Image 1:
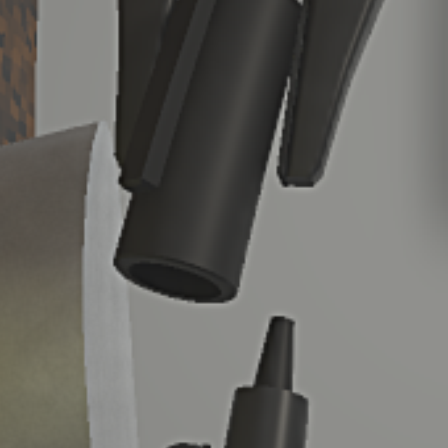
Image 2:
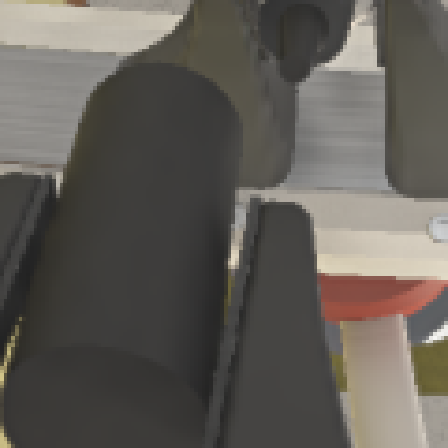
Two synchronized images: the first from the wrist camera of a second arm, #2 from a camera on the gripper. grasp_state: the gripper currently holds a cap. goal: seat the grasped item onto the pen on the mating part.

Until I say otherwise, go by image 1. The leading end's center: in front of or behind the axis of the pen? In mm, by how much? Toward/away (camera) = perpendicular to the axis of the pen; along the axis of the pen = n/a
3.7 mm in front
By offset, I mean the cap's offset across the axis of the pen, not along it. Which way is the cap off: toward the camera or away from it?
Toward the camera, 3.7 mm.
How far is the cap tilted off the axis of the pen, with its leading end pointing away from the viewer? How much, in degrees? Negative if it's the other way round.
5
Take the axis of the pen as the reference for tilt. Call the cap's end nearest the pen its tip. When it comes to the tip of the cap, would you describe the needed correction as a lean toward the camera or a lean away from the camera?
Toward
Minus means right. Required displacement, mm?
-12.9 mm
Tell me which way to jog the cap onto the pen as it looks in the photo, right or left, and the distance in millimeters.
Right, 12.9 millimeters
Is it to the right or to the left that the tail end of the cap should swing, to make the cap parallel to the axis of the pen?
Left
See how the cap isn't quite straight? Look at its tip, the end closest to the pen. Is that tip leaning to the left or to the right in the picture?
Left
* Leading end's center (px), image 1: (174, 281)
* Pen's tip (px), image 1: (282, 320)
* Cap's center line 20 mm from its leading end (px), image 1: (215, 123)
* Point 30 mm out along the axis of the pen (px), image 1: (317, 104)
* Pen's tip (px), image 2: (294, 69)
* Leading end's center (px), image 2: (162, 131)
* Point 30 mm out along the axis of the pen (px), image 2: (253, 258)
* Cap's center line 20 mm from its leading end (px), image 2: (133, 270)
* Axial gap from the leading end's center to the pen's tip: 0.8 mm
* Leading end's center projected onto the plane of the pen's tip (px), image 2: (164, 127)
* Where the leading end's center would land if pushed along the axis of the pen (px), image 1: (173, 288)
